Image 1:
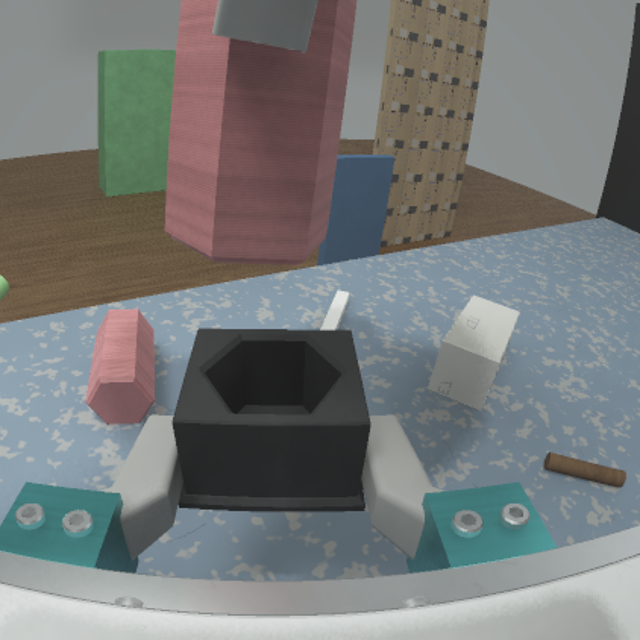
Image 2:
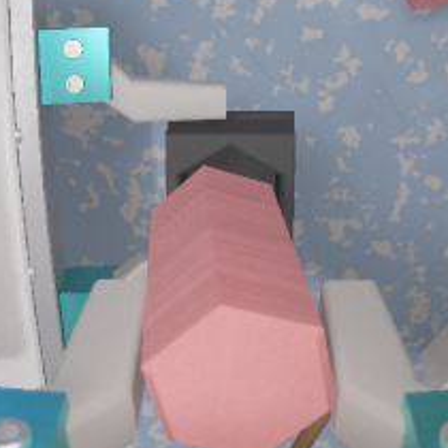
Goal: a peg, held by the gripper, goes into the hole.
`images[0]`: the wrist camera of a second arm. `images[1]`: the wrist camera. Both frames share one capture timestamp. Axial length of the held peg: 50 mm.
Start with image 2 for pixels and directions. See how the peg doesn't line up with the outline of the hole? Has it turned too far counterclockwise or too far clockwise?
counterclockwise
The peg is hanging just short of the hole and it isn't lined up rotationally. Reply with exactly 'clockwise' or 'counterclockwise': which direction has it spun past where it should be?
counterclockwise
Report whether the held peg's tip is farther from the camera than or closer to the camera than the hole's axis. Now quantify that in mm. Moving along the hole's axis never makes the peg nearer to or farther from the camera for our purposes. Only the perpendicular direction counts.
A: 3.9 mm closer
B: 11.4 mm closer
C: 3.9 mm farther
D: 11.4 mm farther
A
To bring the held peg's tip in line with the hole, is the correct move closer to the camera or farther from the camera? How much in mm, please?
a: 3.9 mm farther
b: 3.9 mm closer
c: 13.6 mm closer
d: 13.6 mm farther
a
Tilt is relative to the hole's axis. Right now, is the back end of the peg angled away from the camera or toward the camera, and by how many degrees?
Away from the camera, 6 degrees
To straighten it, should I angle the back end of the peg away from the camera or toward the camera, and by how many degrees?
Toward the camera, 6 degrees
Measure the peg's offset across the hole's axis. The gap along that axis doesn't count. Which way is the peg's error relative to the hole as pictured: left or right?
Left
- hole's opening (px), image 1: (272, 369)
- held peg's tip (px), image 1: (246, 241)
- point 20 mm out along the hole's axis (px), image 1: (272, 274)
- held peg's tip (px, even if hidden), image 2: (218, 225)
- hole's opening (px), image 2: (230, 204)
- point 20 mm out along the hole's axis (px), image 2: (229, 234)
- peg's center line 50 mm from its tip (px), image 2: (243, 394)
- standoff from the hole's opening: 26.8 mm
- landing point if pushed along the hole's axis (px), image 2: (221, 187)
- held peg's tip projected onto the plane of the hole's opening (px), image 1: (251, 376)
